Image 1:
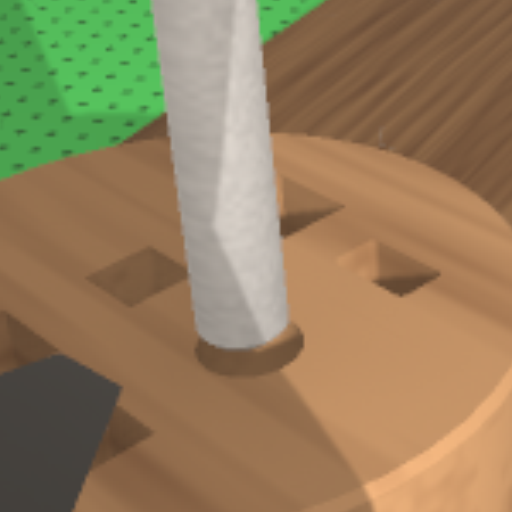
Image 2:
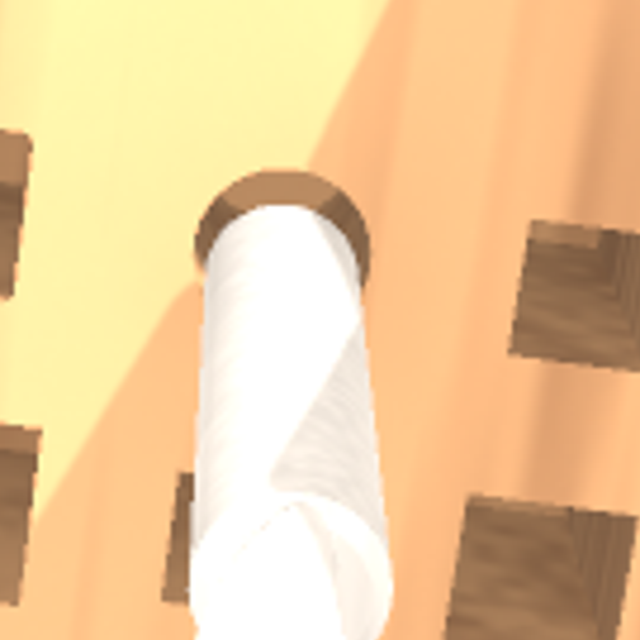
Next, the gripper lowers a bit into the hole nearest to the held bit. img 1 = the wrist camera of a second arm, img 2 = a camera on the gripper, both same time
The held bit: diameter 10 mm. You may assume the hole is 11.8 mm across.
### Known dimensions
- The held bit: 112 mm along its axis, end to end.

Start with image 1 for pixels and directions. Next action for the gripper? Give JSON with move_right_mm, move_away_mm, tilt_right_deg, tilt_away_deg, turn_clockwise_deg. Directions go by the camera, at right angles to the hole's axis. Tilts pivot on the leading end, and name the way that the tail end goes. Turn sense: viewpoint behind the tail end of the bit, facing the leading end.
{"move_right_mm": 0.5, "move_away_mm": -0.6, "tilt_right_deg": 0, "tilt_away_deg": 0, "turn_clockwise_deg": 0}
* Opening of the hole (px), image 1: [249, 344]
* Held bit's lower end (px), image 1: [243, 328]
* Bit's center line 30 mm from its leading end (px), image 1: [213, 76]
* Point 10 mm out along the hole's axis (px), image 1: [240, 266]
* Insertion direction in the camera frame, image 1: [0.06, 0.89, 0.45]
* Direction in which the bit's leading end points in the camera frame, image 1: [0.06, 0.89, 0.45]
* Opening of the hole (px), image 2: [282, 254]
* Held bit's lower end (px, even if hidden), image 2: [281, 274]
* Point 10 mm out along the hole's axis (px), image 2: [284, 302]
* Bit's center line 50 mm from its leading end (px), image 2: [290, 593]
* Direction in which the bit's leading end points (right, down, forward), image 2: [0.01, -0.22, 0.98]
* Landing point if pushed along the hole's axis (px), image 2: [281, 266]
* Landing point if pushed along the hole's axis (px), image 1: [245, 341]
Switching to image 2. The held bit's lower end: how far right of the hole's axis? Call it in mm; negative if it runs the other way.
-0.1
